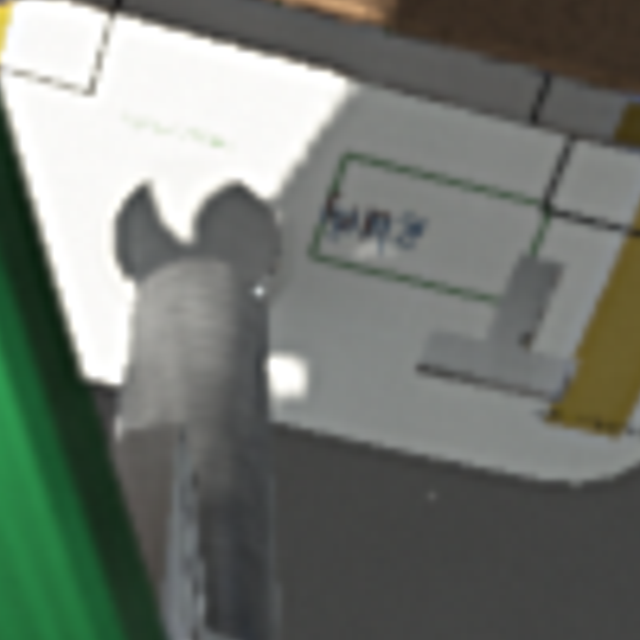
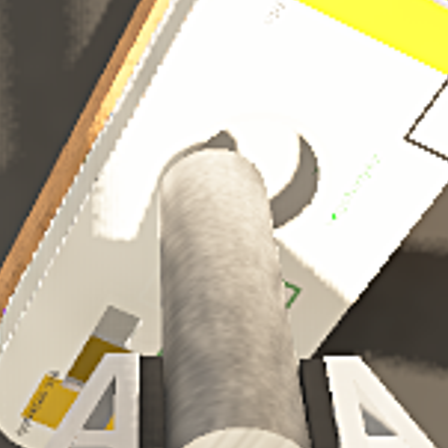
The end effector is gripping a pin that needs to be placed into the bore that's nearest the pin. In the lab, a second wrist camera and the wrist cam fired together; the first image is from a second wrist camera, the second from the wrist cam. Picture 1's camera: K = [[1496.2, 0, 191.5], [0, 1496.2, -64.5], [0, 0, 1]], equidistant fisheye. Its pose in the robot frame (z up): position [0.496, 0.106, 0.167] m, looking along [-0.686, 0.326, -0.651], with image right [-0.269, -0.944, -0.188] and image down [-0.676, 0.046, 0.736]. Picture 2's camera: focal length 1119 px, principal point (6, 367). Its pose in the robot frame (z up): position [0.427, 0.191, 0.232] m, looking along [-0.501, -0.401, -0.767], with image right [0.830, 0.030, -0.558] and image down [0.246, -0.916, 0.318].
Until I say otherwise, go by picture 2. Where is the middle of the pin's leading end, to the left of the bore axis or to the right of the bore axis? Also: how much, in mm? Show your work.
Leading end at (212, 197), bore at (253, 183)
Gap along the axis ≈ 4.5 mm
Pushed straight in, it lands at (210, 180)
Its miss has a component of 42.3 px to the left
Scale that way ≈ 7.83 px/mm
Offset = 42.3 / 7.83 = 5.4 mm
Answer: left, 5.4 mm
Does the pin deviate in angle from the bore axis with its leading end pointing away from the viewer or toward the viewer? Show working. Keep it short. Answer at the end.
Leading end at (212, 197)
30 mm back along its center line: (225, 340)
If it were straight, that would be at (225, 331)
The difference has a component of 9.3 px away from the viewer
At about 7.64 px/mm, that's 9.3 / 7.64 = 1.2 mm
Its rear end leans asin(1.2 / 30) = 2° that way, so its leading end points toward the viewer
Answer: toward
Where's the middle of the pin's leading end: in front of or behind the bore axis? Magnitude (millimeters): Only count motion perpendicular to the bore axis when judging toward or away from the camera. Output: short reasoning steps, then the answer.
Picture 2: leading end at (212, 197), bore at (253, 183)
Picture 1: leading end at (199, 318), bore at (195, 247)
Let g be the gap along the axis, d the offset away from picture 2's camera, and s the offset to the right in picture 2
s ≈ -5.4 mm
In picture 2 it looks 0.7 mm out along the axis: 0.47 g + 0.88 d + 0.03 s = 0.7
In picture 1 it looks 6.9 mm out along the axis: 0.5 g - 0.42 d - 0.76 s = 6.9
Solving: g = 4.4 mm, d = -1.4 mm
Answer: in front, 1.4 mm
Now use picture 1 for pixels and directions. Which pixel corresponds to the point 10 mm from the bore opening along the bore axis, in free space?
(188, 299)
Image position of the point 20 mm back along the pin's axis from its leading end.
(193, 438)
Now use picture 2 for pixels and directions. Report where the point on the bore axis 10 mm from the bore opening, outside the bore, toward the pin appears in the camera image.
(260, 221)
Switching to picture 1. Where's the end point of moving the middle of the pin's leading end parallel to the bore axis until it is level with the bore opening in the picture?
(201, 294)
